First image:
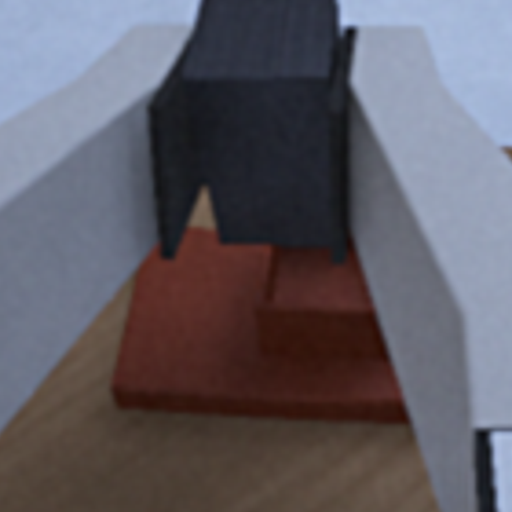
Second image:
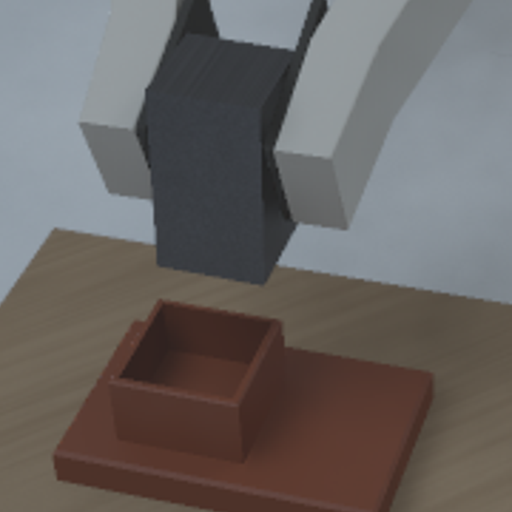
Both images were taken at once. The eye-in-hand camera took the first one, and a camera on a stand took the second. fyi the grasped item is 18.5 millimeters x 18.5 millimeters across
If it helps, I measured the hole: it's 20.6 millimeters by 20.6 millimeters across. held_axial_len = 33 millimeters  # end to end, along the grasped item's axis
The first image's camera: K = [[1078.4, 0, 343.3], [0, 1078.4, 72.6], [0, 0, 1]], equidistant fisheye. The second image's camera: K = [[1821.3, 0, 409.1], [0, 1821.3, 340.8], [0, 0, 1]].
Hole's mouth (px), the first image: (331, 254)
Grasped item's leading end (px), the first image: (287, 197)
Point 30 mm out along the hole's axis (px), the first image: (323, 124)
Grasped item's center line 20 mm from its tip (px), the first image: (273, 103)
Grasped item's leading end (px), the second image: (229, 244)
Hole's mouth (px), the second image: (196, 349)
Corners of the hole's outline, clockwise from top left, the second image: (162, 303), (272, 322), (233, 398), (118, 377)
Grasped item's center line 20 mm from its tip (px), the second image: (225, 143)
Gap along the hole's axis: 19.8 mm
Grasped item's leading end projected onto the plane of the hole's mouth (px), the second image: (237, 334)
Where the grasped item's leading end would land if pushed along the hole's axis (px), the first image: (295, 279)

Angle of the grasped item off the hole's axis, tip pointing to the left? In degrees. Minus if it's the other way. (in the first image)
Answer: -2

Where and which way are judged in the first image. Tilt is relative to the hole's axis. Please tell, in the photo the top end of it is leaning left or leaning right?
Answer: left

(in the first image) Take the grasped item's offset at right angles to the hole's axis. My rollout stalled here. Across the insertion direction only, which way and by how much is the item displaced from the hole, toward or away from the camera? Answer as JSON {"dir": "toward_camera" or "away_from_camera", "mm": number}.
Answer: {"dir": "toward_camera", "mm": 4.7}

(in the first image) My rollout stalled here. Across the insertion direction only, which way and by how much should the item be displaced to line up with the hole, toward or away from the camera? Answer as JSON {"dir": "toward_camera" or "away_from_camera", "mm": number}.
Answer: {"dir": "away_from_camera", "mm": 4.7}

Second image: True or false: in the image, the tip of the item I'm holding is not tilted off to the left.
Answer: False

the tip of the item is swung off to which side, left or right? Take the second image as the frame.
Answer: left
